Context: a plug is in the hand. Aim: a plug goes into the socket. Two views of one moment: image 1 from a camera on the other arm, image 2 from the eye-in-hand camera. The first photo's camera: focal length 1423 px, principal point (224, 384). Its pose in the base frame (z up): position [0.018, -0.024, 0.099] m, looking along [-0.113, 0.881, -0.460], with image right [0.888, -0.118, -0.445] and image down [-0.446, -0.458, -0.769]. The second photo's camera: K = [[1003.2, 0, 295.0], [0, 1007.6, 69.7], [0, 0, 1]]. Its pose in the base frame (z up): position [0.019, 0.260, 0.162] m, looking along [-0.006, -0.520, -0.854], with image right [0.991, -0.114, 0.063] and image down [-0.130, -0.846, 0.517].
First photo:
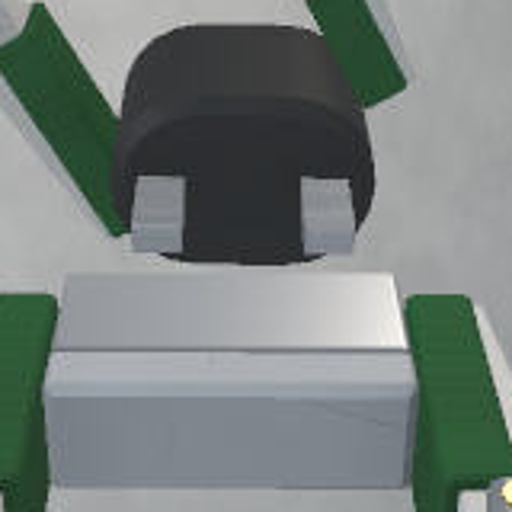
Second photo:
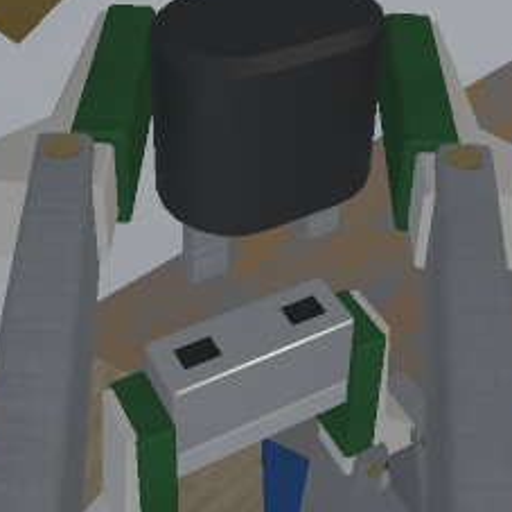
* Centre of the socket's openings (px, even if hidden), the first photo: (231, 322)
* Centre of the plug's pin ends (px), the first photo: (243, 241)
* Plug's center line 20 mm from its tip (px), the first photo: (242, 174)
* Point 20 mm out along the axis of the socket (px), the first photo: (231, 242)
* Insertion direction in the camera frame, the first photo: [-0.01, 0.54, -0.84]
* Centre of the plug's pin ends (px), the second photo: (262, 250)
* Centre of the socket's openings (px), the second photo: (251, 330)
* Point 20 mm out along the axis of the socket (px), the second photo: (253, 249)
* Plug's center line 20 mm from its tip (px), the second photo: (265, 158)
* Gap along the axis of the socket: 19.6 mm
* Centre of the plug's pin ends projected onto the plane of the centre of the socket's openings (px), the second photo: (260, 329)
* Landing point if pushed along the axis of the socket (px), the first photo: (244, 319)
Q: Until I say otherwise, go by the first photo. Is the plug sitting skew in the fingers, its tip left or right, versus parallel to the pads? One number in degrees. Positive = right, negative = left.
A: 0
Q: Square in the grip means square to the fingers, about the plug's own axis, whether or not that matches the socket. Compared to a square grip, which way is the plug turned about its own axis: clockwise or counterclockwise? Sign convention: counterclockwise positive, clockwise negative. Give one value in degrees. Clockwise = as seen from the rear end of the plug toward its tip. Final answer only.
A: 30
